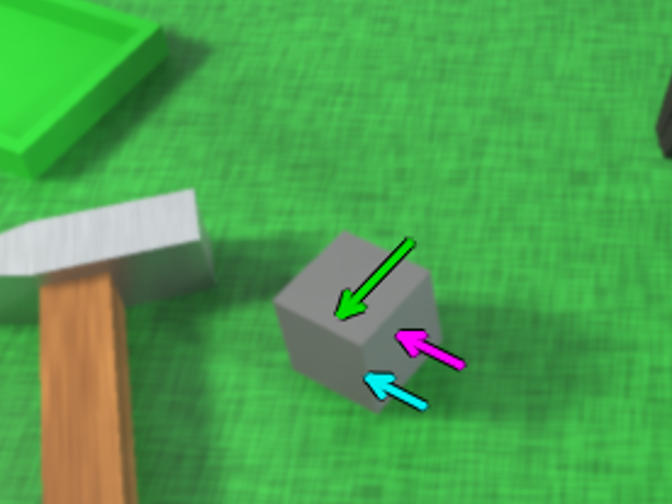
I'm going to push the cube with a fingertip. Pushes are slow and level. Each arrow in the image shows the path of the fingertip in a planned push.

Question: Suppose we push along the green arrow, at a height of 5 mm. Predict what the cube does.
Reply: It slides, and turns counterclockwise by about 25° (seen from above).
